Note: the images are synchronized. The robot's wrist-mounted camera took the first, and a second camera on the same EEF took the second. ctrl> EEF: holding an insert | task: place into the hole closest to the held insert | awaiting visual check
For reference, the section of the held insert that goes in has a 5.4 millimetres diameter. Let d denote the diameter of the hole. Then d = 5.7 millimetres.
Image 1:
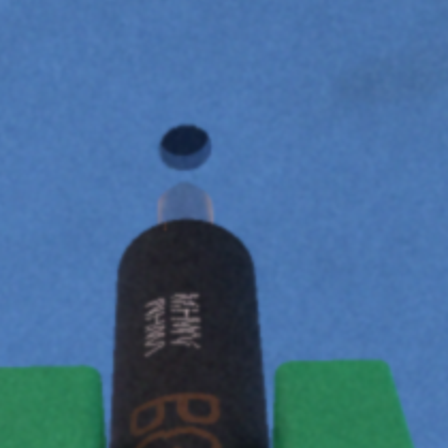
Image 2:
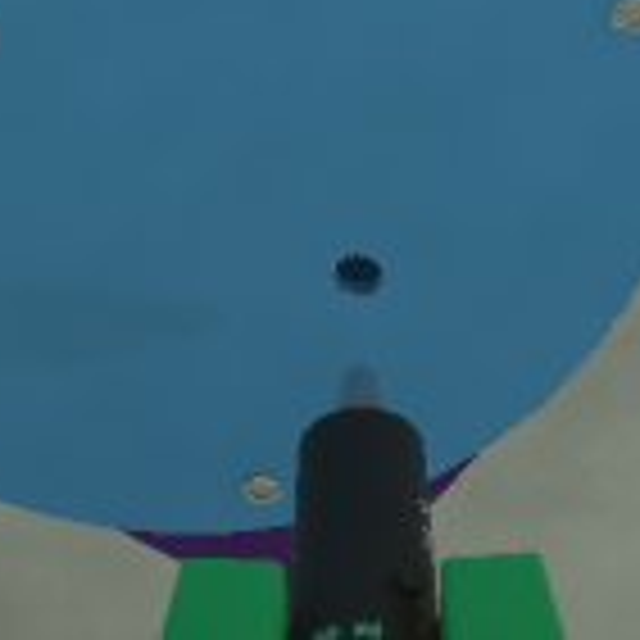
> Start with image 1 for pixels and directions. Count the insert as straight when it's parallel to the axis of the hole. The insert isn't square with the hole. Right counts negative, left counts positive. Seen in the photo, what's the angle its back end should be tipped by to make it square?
-3.3°
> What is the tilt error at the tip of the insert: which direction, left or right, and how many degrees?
Right, 3.3°
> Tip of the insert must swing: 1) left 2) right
1
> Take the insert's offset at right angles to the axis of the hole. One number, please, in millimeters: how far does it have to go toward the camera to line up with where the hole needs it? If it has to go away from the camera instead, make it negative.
-4.3 mm
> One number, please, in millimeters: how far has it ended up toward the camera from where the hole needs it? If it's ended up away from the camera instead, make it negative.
+4.3 mm
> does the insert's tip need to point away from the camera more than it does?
no
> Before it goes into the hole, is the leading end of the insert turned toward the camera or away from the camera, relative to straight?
away
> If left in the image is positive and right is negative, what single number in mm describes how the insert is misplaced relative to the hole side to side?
+0.7 mm
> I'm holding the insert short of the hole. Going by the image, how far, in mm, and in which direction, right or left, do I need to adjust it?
0.7 mm, right
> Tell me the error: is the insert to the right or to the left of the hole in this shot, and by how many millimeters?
To the left, 0.7 millimeters
